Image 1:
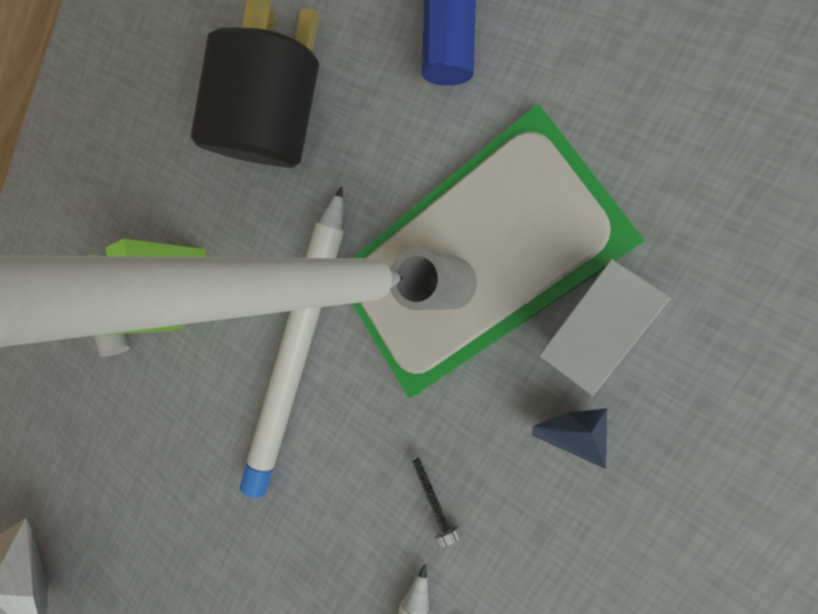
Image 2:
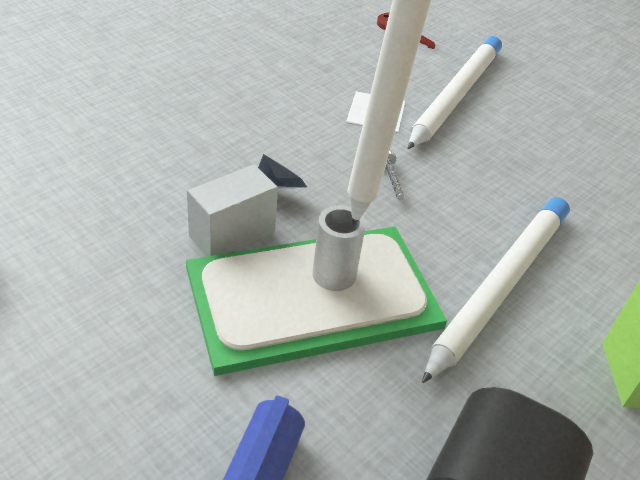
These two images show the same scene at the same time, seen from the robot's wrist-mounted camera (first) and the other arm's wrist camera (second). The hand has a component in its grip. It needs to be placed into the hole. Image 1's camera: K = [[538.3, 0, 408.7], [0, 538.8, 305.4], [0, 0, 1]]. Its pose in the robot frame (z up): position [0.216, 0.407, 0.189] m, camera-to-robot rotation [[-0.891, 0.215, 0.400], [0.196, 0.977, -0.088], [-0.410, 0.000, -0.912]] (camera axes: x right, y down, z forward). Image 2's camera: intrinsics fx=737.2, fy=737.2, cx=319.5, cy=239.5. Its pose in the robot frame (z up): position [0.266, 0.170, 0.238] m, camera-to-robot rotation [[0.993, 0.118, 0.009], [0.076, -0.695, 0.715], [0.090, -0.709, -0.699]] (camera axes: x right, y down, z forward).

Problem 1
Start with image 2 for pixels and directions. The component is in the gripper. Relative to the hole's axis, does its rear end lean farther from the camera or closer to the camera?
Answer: Farther
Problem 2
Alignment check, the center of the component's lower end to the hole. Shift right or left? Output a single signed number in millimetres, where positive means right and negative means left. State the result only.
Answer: -4.8
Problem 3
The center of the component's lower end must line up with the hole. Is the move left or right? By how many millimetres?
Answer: 4.8 mm left
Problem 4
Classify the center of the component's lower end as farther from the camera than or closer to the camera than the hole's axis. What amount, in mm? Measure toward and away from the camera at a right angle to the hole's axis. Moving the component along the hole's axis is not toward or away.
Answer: 1.2 mm closer
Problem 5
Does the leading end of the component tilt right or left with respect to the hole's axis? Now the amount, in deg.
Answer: 4° left
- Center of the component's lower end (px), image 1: (401, 277)
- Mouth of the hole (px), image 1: (416, 279)
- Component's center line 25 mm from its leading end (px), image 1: (356, 280)
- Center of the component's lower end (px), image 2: (354, 224)
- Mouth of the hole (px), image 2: (342, 221)
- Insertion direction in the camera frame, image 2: [-0.09, 0.71, 0.70]
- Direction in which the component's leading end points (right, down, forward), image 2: [-0.16, 0.74, 0.65]
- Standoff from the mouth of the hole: 0.2 mm
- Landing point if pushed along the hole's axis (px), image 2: (354, 225)
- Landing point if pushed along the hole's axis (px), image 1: (401, 277)
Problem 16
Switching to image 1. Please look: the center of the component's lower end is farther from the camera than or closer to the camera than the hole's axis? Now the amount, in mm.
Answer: 5.0 mm farther
